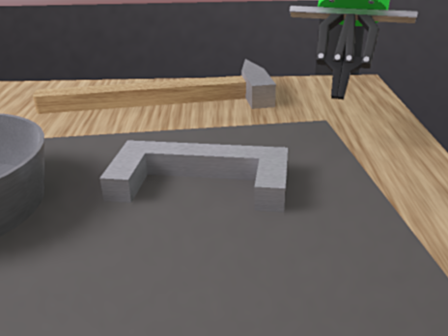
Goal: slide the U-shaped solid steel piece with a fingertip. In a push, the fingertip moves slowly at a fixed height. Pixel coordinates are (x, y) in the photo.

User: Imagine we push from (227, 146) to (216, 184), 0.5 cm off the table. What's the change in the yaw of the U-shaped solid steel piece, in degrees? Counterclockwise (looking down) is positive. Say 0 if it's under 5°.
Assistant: -27
